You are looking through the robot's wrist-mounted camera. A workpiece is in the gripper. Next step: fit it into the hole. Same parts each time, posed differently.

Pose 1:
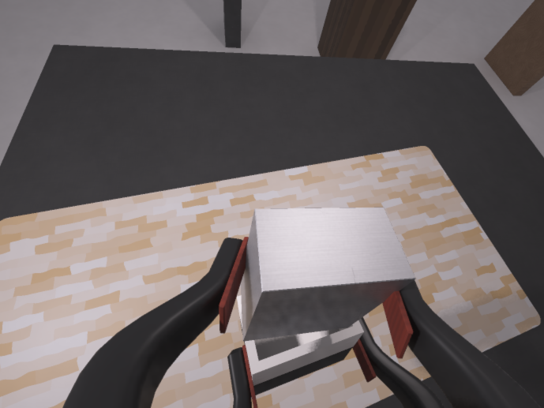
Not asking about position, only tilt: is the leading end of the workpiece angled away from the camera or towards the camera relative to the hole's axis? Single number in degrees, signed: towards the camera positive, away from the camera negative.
-2
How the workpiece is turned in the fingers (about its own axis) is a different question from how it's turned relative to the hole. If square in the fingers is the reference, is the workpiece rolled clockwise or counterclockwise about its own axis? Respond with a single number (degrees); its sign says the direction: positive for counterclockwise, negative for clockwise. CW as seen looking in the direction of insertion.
+16
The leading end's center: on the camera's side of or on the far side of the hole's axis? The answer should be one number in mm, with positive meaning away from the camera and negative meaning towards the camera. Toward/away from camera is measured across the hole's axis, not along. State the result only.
-1.9
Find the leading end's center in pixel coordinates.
(292, 302)

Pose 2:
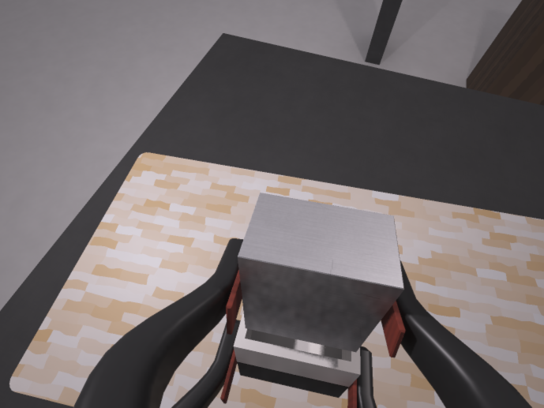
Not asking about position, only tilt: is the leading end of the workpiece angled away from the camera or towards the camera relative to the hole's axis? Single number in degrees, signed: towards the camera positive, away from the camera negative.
0
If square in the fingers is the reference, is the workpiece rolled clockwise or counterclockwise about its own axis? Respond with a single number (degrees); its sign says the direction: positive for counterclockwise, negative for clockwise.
-4
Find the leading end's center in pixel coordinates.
(303, 308)

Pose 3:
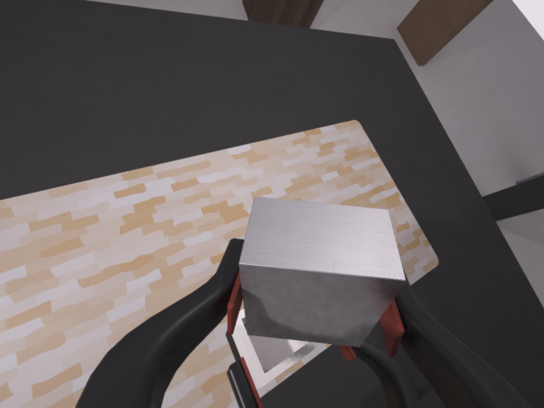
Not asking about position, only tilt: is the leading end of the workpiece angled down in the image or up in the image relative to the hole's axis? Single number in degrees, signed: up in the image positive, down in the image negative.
-7
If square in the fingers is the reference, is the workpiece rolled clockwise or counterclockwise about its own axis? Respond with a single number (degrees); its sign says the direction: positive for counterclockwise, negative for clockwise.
+2
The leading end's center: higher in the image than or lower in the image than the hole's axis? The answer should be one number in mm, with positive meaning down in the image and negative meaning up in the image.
+2.5
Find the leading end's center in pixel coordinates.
(304, 309)

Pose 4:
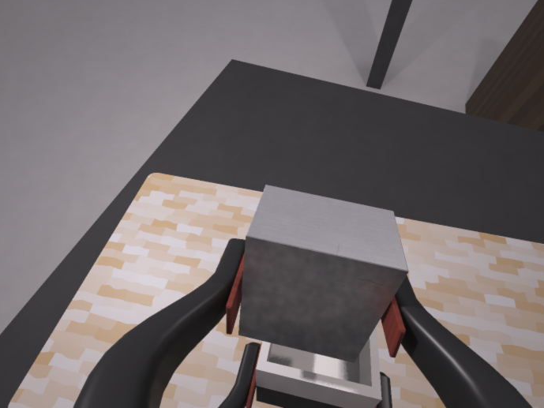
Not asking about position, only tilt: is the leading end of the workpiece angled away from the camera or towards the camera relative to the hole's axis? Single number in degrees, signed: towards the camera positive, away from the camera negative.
+5
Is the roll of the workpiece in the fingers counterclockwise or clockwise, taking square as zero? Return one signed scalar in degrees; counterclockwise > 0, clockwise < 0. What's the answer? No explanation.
-3
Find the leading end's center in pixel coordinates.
(299, 317)

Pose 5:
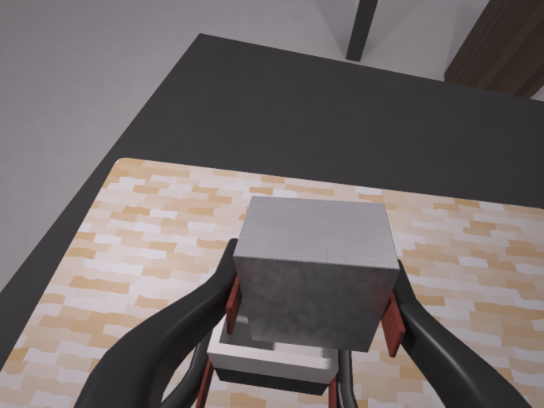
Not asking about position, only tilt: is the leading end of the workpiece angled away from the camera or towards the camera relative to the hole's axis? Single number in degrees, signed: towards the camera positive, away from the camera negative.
+4
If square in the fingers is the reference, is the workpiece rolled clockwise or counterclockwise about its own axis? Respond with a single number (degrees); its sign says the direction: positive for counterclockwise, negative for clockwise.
0
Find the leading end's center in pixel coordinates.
(310, 314)

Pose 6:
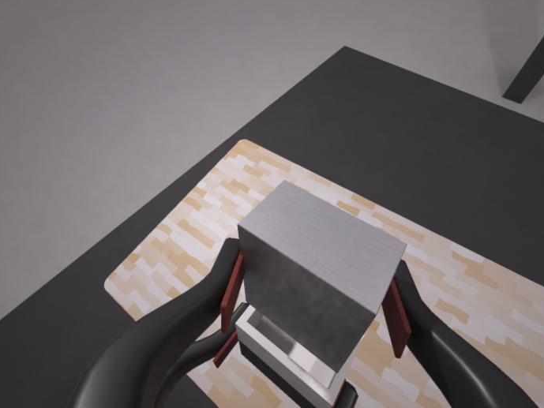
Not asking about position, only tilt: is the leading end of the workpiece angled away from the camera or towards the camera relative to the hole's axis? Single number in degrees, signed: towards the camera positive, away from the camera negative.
0
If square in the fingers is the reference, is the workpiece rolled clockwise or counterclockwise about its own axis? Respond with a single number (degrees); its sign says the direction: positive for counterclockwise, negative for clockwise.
-29
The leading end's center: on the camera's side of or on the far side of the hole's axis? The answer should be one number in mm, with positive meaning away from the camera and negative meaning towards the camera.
+0.2
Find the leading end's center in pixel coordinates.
(304, 309)

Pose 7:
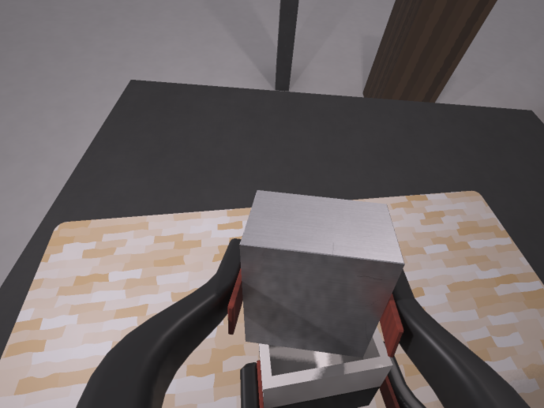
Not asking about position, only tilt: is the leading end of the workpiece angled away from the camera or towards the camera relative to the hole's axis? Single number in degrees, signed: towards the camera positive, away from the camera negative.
+1
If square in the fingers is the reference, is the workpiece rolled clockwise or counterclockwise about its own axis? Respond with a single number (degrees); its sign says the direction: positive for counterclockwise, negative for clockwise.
0
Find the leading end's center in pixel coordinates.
(305, 317)

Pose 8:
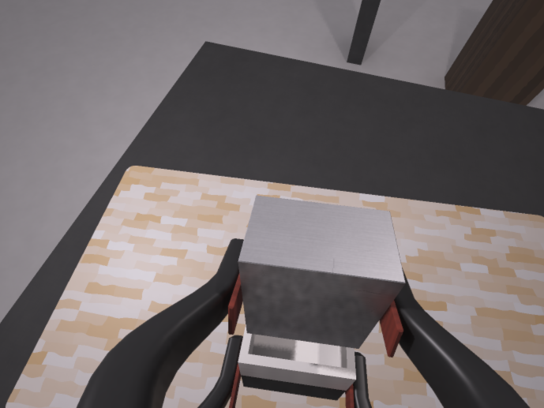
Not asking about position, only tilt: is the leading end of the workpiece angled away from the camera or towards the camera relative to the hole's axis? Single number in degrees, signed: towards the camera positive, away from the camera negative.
0
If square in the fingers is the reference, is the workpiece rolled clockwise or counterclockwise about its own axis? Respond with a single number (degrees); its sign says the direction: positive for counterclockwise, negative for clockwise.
0
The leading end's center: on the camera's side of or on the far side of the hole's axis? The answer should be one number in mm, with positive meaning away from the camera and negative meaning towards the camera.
0.0
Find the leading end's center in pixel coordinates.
(304, 309)
